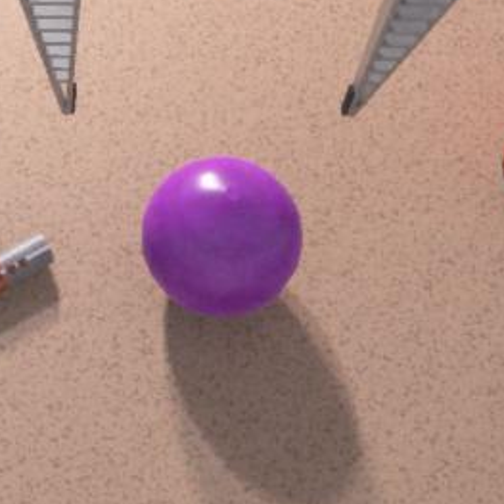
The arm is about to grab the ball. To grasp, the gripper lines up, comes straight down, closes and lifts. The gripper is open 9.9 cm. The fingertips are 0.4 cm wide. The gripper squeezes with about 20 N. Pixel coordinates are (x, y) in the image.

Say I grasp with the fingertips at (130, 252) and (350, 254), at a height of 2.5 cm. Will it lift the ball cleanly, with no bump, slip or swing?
Yes
